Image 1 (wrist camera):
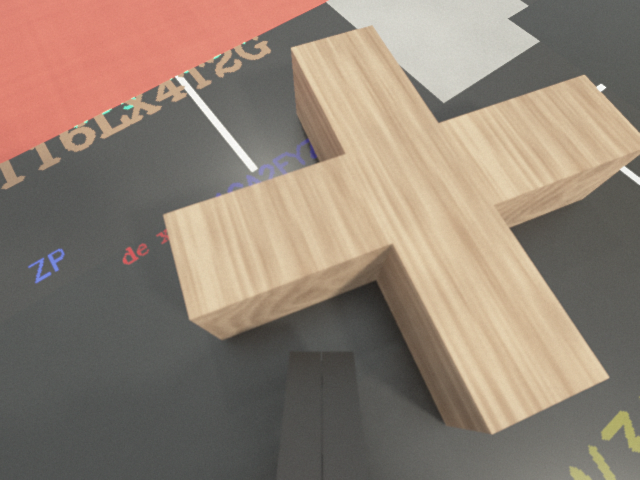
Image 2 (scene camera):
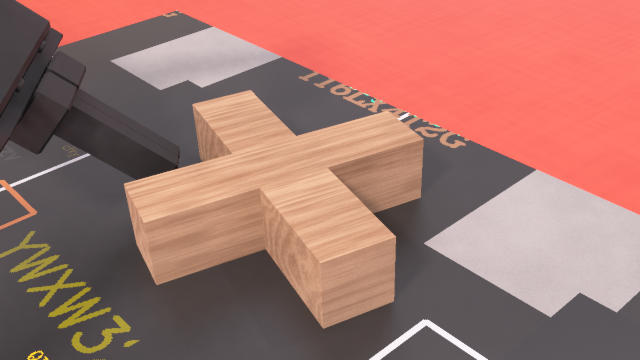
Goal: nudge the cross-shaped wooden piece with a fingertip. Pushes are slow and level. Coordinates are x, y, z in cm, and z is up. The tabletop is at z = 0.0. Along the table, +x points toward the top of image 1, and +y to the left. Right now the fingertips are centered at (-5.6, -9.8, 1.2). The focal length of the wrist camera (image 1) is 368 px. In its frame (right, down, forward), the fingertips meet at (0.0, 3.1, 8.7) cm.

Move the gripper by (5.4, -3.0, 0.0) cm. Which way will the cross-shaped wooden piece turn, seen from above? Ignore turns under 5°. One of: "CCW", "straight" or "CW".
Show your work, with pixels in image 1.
The push goes from (321, 370) to (423, 176).
In image 1, it goes mostly up.
The center of mass is at (405, 205).
The push's line passes through the center of mass.
Pushing up, through the center of mass, slides it with almost no turn.
Answer: straight

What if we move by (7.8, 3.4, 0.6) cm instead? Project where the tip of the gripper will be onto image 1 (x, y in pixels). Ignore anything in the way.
(210, 101)

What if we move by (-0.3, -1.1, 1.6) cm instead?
(378, 378)
